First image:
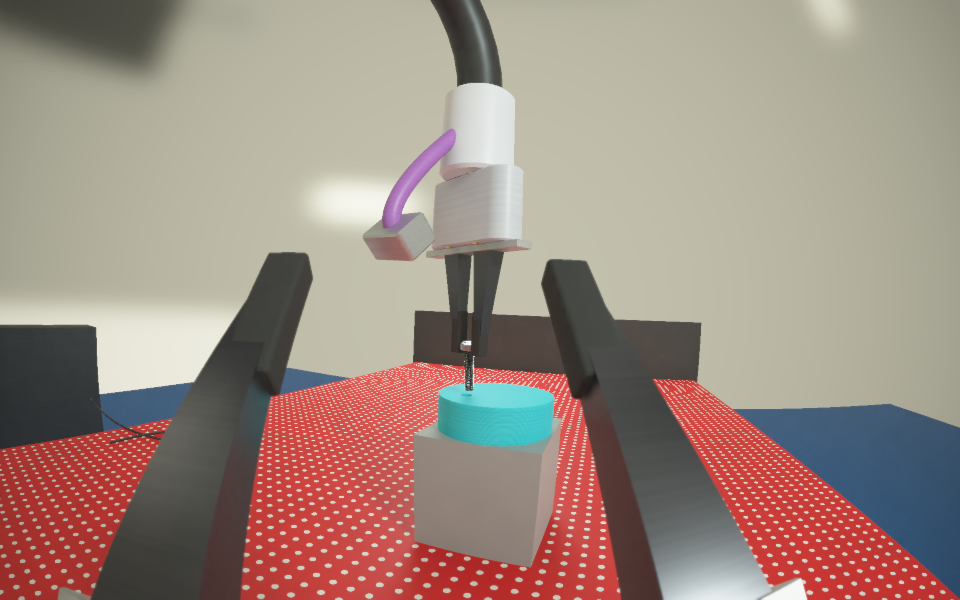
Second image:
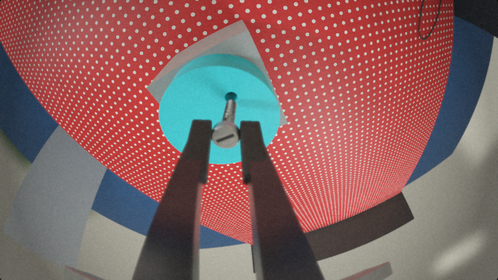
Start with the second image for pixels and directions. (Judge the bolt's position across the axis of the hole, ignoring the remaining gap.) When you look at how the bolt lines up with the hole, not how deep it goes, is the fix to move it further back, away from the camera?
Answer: No
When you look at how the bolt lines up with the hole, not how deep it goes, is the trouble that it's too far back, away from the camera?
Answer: Yes
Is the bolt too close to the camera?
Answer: No.
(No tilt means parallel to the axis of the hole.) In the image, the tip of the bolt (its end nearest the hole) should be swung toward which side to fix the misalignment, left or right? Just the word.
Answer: left
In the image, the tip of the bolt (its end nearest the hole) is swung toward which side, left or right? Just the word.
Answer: right
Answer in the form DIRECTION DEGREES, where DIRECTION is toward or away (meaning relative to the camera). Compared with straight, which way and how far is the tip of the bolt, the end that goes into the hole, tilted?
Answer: away 6.9
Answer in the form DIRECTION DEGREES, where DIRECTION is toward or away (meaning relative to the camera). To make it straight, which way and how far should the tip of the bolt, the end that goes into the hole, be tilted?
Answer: toward 6.9
